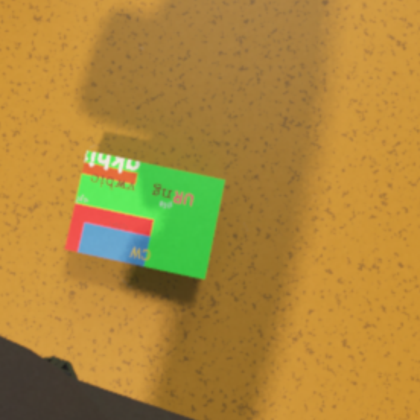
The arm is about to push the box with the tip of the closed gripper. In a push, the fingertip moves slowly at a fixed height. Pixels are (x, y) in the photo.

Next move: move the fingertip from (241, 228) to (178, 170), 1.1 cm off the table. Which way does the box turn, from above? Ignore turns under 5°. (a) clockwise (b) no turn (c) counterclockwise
c
